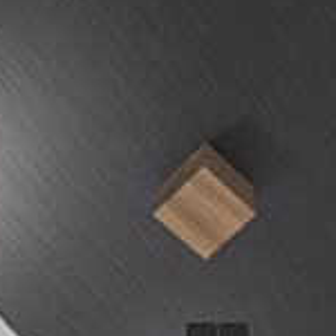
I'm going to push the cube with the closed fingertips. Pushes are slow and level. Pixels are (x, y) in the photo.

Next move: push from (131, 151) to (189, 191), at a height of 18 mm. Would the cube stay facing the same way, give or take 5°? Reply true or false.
true
